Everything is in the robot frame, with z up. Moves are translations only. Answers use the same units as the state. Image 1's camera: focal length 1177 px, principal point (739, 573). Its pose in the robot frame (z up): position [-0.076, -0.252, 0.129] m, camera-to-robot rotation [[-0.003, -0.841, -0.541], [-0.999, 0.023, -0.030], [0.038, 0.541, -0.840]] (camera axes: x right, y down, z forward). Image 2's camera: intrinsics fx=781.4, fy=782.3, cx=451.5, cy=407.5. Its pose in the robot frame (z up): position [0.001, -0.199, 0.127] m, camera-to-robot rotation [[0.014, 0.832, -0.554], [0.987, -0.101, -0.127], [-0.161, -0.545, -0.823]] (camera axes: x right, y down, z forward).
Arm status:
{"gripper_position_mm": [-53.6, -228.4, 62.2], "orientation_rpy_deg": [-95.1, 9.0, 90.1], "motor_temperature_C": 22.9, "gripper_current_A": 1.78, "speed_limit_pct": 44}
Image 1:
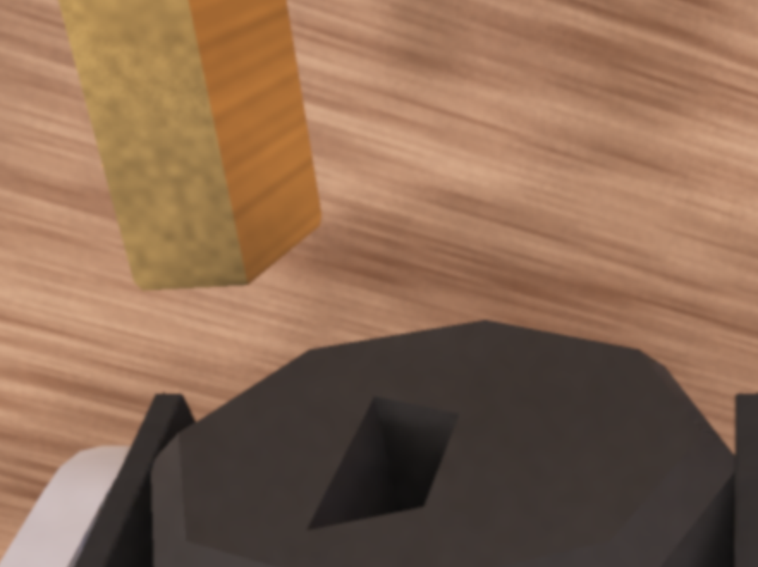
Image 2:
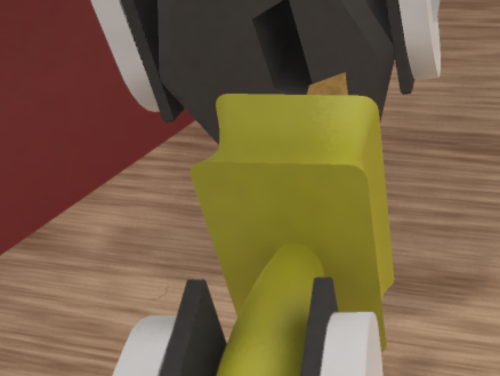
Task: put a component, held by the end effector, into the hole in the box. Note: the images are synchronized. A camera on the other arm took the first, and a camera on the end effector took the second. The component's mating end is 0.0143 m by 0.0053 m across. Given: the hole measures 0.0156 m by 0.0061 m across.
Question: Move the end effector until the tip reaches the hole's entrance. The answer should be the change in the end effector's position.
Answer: [-11.7, -7.5, 3.9]
